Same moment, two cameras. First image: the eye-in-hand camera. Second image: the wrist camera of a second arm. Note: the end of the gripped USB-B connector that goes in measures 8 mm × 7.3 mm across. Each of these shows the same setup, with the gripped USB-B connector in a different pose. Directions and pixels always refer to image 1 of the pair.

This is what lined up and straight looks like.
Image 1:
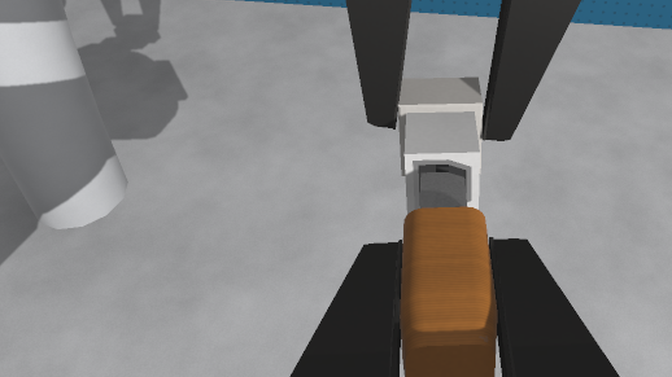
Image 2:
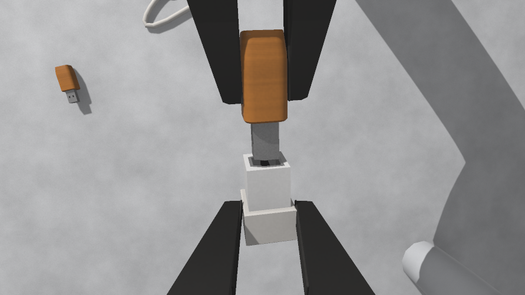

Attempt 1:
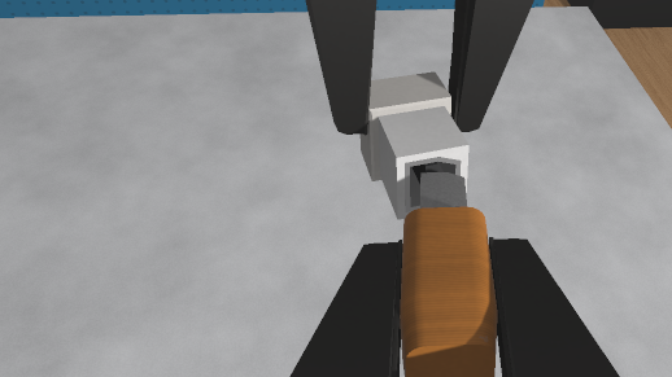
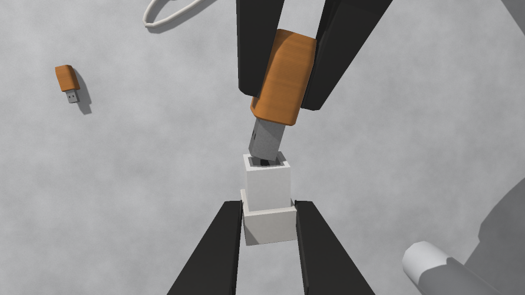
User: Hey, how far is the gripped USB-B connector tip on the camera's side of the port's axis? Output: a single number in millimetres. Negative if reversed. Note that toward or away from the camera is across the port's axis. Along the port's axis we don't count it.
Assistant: -1

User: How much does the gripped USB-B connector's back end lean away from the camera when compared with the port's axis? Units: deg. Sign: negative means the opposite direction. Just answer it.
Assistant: -7

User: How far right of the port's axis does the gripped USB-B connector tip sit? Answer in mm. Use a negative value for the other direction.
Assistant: 1

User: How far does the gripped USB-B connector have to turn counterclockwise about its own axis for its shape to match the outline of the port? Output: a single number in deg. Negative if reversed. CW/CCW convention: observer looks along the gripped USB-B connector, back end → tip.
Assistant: -2

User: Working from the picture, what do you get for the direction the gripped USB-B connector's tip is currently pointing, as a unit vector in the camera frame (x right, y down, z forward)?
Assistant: [-0.05, -0.48, 0.87]

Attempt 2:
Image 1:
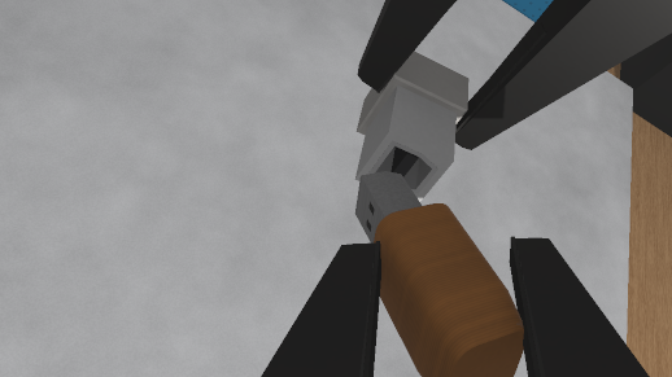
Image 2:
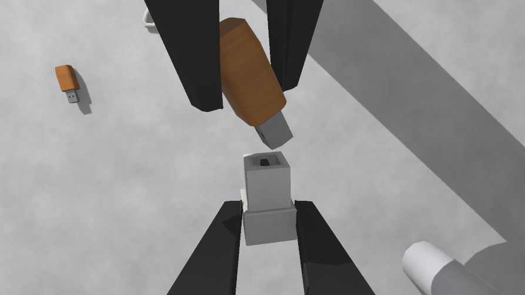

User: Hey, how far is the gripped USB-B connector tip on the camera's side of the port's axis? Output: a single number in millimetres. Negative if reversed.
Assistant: 1

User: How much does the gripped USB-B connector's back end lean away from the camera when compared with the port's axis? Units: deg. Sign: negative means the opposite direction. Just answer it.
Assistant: -8

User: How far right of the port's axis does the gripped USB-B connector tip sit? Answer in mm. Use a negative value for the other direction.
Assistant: -4

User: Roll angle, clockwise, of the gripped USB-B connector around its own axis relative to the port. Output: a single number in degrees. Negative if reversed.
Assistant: -18

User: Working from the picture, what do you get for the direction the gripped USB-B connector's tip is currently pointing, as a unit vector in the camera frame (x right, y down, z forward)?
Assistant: [-0.47, -0.51, 0.72]
